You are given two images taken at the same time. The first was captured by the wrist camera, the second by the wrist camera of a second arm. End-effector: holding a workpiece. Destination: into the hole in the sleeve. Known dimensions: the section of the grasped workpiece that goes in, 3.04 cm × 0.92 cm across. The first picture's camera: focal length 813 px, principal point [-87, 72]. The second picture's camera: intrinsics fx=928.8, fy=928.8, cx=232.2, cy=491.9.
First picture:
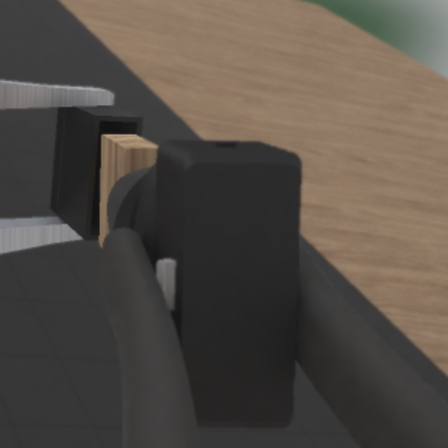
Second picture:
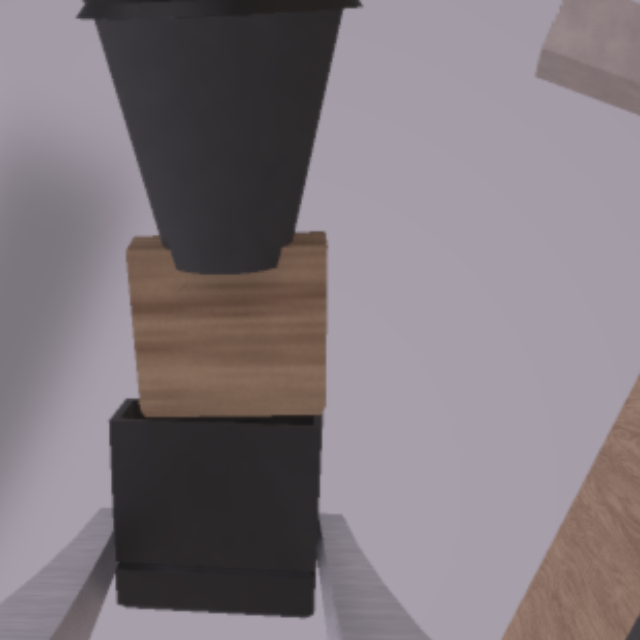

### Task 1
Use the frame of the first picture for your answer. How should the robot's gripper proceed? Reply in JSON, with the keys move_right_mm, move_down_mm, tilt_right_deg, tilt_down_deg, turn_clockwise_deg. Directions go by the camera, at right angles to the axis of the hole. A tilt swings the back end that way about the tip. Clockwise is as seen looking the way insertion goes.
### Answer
{"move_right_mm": -0.3, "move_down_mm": -2.5, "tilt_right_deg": 8, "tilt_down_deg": 2, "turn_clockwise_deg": 3}
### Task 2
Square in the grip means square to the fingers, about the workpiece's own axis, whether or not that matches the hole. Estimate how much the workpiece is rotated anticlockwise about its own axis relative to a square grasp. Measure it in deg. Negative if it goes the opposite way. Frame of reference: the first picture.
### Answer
0
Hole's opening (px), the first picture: [113, 179]
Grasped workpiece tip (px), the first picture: [116, 188]
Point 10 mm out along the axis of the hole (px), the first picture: [127, 187]
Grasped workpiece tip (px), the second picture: [234, 405]
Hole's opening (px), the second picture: [219, 412]
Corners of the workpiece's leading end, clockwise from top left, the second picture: [152, 396], [319, 393], [321, 414], [145, 417]
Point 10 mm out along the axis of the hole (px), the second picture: [219, 354]
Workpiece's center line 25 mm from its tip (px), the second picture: [228, 257]
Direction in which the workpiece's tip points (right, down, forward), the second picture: [0.04, 0.87, 0.49]
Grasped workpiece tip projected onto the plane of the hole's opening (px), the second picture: [234, 412]
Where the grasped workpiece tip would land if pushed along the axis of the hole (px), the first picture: [114, 187]
